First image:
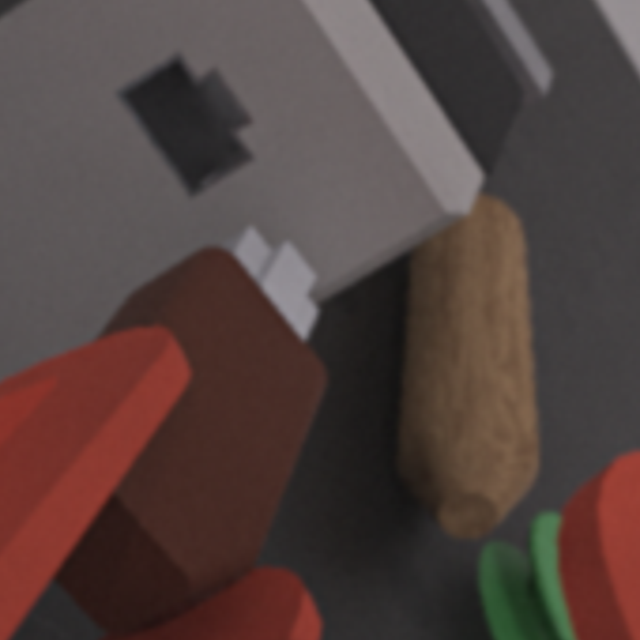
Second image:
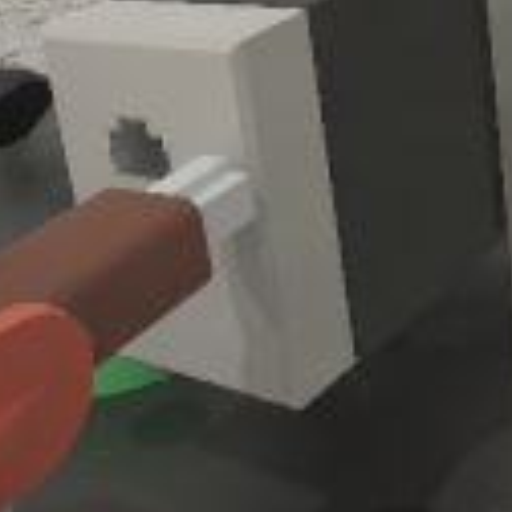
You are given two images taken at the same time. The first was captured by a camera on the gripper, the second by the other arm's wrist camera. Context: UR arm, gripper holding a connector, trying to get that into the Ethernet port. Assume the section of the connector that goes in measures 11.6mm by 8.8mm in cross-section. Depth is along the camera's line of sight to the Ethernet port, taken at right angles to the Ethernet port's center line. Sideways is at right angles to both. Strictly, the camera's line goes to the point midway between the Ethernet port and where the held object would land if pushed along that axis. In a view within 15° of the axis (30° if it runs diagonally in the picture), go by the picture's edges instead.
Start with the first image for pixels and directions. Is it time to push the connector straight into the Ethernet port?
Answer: No. Tilt the connector's back end 3.2° up in the image, pivoting on its tip. Move the connector 0.7 cm left and 1.7 cm up in the image. Then push it straight in.
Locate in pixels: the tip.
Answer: (260, 283)
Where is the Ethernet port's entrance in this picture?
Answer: (185, 125)
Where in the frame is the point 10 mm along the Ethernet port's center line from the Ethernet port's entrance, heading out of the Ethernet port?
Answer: (154, 149)
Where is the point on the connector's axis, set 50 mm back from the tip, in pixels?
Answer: (116, 538)
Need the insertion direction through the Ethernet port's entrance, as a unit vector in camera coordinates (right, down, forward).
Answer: [0.01, -0.30, 0.96]
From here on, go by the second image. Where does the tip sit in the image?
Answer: (221, 190)
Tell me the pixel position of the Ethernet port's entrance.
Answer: (139, 155)
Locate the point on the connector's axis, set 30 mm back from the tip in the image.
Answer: (84, 282)
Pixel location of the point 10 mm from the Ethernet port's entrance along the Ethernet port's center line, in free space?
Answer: (93, 179)
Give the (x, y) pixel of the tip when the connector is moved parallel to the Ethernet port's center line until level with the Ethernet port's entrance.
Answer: (229, 186)
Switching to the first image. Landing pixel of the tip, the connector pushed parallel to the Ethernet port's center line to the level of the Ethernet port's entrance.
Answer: (265, 278)
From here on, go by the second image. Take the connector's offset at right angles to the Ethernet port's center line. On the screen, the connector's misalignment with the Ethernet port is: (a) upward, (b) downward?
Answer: (b) downward
